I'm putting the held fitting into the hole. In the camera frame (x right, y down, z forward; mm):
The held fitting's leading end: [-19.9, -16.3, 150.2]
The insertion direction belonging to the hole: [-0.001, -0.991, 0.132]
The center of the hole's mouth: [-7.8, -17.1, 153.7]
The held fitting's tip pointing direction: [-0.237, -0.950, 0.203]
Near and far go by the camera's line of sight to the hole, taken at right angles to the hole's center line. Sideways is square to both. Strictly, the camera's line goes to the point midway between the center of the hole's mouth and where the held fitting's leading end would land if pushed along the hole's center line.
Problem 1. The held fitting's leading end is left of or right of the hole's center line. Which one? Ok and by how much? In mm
12.3 mm left
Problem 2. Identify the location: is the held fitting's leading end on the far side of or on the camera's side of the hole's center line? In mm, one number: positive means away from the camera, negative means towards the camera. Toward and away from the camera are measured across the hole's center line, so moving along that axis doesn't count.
-2.2
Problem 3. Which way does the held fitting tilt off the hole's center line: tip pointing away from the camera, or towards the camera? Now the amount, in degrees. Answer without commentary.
6 degrees away
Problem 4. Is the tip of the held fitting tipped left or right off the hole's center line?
Left
